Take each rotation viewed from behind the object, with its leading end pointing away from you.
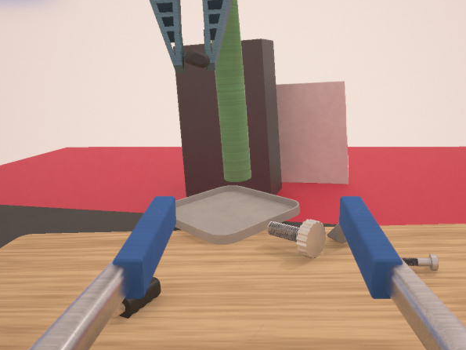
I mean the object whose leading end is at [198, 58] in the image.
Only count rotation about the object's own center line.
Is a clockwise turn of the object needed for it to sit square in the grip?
yes
